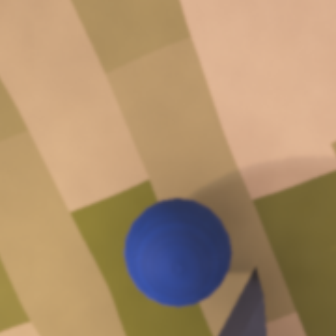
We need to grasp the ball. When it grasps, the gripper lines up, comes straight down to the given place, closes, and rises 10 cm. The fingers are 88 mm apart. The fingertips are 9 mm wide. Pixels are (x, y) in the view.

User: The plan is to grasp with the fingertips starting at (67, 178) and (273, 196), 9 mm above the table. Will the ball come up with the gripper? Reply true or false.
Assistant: false
